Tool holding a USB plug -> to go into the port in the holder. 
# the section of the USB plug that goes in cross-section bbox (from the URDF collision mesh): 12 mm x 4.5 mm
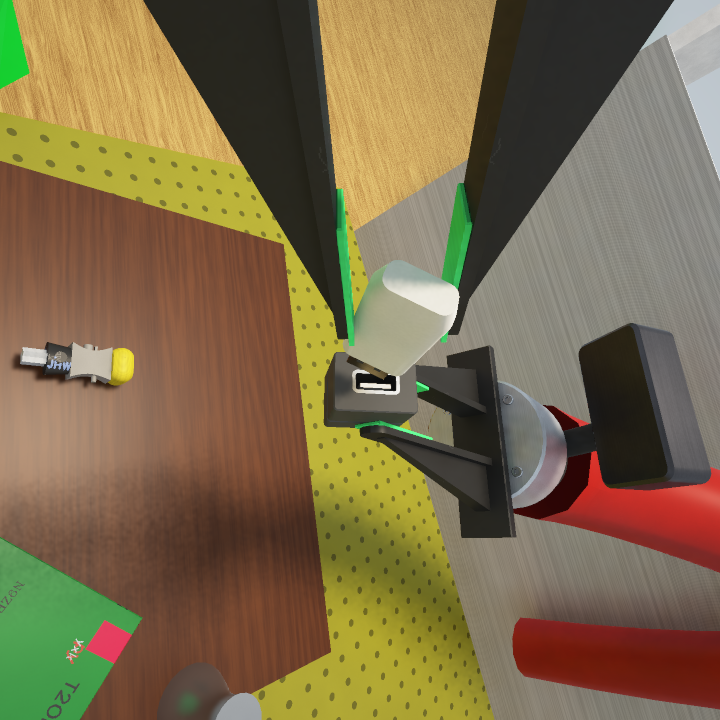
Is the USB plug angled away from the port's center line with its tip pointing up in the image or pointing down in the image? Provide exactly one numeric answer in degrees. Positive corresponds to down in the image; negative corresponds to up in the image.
-4.5
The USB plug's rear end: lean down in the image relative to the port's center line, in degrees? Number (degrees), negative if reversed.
4.5
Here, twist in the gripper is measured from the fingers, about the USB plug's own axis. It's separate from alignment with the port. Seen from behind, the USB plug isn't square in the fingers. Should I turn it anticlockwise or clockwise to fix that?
anticlockwise
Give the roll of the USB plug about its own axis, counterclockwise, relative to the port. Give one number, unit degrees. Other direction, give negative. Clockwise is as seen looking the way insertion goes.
-23.3
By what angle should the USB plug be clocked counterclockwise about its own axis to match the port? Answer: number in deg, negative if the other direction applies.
23.3
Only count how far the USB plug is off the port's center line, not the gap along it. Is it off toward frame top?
Yes
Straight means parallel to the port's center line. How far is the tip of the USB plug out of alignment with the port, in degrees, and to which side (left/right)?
1.7 degrees, right
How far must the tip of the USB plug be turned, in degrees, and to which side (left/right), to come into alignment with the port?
1.7 degrees, left
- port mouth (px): x=376, y=382
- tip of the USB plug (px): x=367, y=364
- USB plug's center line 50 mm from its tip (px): x=417, y=292
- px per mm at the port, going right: 3.2
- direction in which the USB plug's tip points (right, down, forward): [-0.17, 0.28, 0.94]
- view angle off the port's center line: 22.6 degrees
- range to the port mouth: 14.3 cm
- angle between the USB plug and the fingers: 18.0 degrees
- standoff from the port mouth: 8.6 mm
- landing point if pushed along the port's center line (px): x=361, y=373
